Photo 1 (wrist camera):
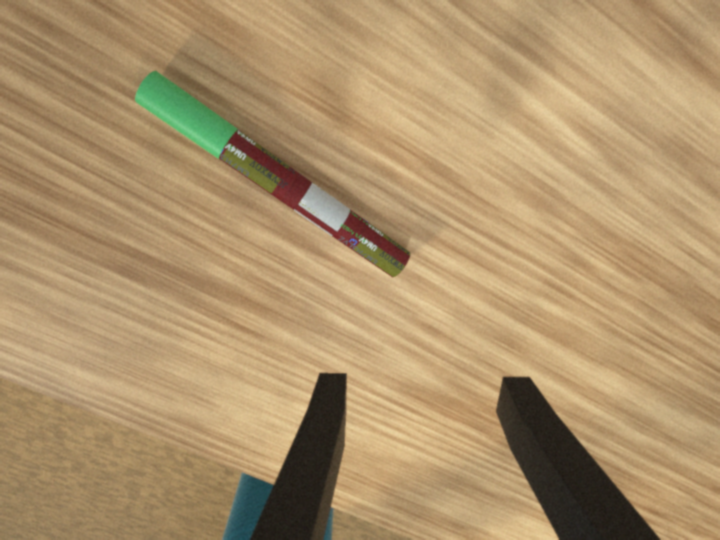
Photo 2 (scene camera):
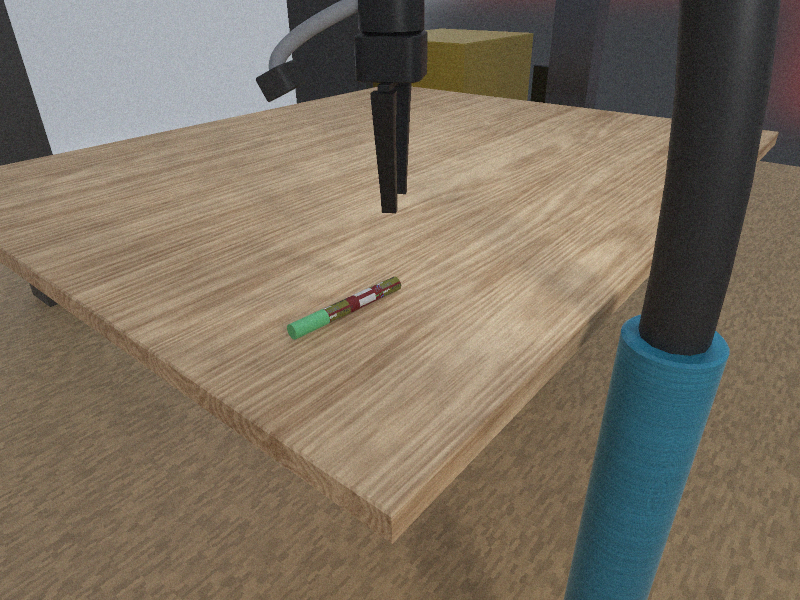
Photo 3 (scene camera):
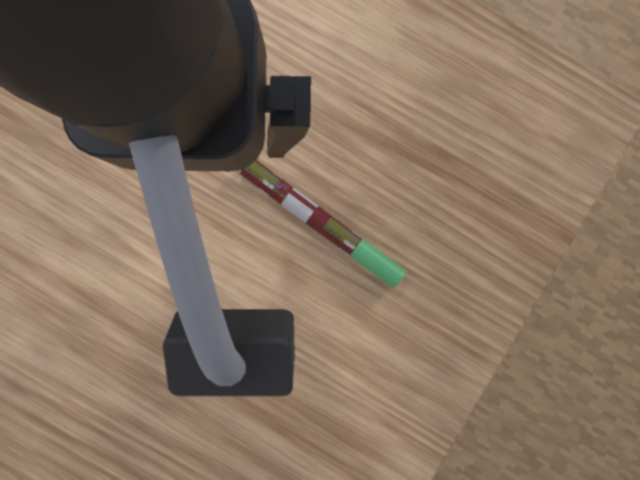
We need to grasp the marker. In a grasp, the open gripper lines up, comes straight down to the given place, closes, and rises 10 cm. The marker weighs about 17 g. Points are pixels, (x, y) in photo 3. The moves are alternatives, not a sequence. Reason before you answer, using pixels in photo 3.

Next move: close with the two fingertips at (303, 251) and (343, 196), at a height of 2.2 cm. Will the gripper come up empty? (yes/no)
Way in: clear.
Between the pads: nothing. They close 0.6 cm short of it.
Answer: yes

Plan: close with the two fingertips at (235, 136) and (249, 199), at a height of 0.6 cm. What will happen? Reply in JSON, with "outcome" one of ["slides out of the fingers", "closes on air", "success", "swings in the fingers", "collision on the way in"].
Way in: clear.
The fingers overlap it by 1.0 cm from their tips.
They meet a corner or a slope.
That's too steep for friction to hold.
Answer: {"outcome": "slides out of the fingers"}

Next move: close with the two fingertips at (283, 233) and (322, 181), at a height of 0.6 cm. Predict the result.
Way in: clear.
The fingers overlap it by 1.0 cm from their tips.
Width at the pads: 1.5 cm
Once gripped, the pads press on it head-on.
Weight: about 17 g
Center of mass: (323, 223), 1.9 cm horizontally from the middle of where it's gripped
The pads can hold that.
Answer: It's held firmly, and lifts cleanly.

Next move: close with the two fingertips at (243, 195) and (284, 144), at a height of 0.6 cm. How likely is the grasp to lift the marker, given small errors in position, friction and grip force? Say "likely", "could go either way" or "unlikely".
Way in: clear.
The fingers overlap it by 1.0 cm from their tips.
Width at the pads: 1.5 cm
Once gripped, the pads press on it head-on.
Weight: about 17 g
Center of mass: (323, 223), 5.9 cm horizontally from the middle of where it's gripped
The pads can hold that.
Answer: likely

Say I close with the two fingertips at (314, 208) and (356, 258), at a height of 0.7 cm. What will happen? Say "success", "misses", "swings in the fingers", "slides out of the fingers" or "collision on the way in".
Way in: a finger hits the marker at (369, 256).
Answer: collision on the way in

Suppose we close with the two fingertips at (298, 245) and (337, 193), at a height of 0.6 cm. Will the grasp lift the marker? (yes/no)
Way in: clear.
The fingers overlap it by 1.0 cm from their tips.
Width at the pads: 1.5 cm
Once gripped, the pads press on it head-on.
Weight: about 17 g
Center of mass: (323, 223), 0.5 cm horizontally from the middle of where it's gripped
The pads can hold that.
Answer: yes

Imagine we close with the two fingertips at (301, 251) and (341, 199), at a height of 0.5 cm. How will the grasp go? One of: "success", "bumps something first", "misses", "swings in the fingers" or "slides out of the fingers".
Way in: clear.
The fingers overlap it by 1.1 cm from their tips.
Width at the pads: 1.5 cm
Once gripped, the pads press on it head-on.
Weight: about 17 g
Center of mass: (323, 223), 0.0 cm horizontally from the middle of where it's gripped
The pads can hold that.
Answer: success

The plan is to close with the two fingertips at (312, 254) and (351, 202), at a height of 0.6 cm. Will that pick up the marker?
Way in: clear.
The fingers overlap it by 1.0 cm from their tips.
Width at the pads: 1.5 cm
Once gripped, the pads press on it head-on.
Weight: about 17 g
Center of mass: (323, 223), 0.8 cm horizontally from the middle of where it's gripped
The pads can hold that.
Answer: Yes
